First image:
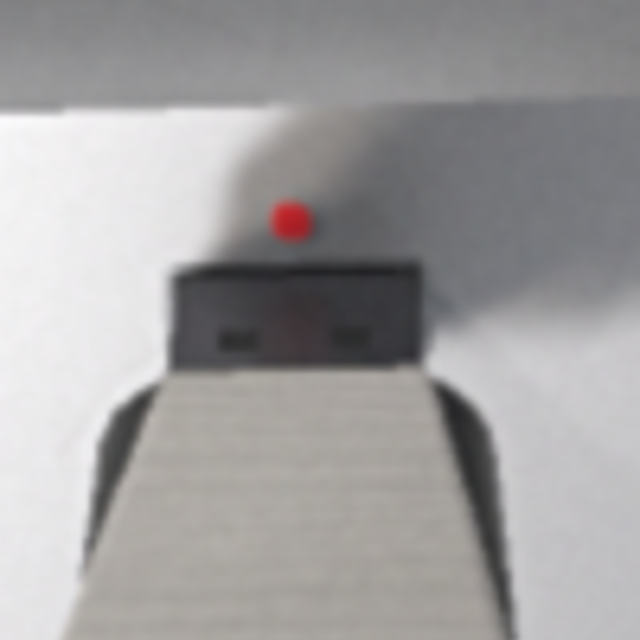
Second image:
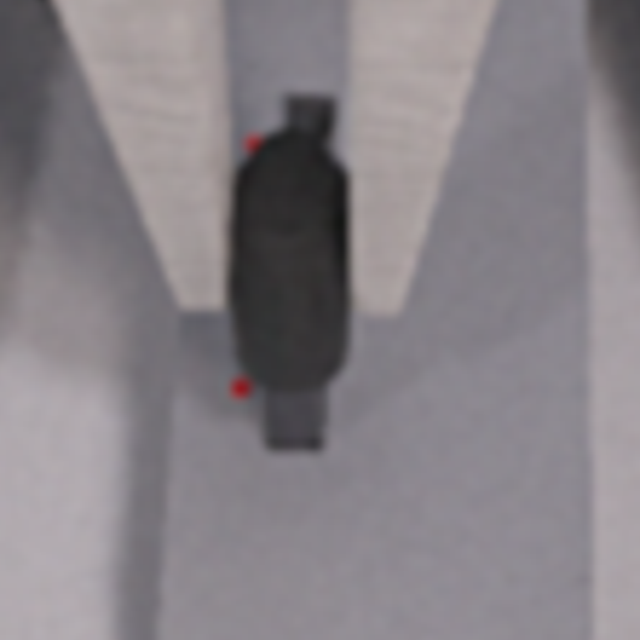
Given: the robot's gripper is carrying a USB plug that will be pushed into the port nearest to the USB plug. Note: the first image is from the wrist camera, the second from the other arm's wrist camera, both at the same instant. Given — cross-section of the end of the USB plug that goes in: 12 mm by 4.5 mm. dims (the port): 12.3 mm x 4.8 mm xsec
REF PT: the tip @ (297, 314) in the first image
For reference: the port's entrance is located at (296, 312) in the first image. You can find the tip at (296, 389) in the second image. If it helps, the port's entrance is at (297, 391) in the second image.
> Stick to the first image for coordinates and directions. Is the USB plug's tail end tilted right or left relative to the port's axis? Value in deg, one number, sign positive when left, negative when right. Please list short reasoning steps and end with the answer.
Tip at (297, 314)
10 mm back along its center line: (296, 435)
If it were straight, that would be at (294, 435)
The difference has a component of 1.7 px right
At about 22.14 px/mm, that's 1.7 / 22.14 = 0.1 mm
Its tail end leans asin(0.1 / 10) = 1° that way, so its tip points left
Answer: -1

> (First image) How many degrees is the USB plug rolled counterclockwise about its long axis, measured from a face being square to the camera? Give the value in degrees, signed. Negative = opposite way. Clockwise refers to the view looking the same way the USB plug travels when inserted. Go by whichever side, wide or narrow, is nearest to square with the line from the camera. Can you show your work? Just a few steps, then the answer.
Across its tip, its midline runs from (175, 317) to (421, 310)
Square to the camera, that would run from (175, 311) to (421, 317)
So it's rolled about 4° counterclockwise
Answer: +4
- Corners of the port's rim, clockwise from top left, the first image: (168, 273), (421, 266), (425, 352), (174, 358)
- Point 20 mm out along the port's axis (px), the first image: (290, 575)
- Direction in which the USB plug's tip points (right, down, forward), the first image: [0.06, -0.31, 0.95]
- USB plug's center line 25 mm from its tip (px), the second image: (290, 218)
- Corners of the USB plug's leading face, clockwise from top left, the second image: (274, 334), (323, 336), (318, 445), (269, 444)
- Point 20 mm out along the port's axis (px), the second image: (292, 259)
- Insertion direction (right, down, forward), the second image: [-0.01, 0.41, 0.91]
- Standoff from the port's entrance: 0.2 mm
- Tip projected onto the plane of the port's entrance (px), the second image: (296, 390)
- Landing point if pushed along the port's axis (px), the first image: (297, 312)
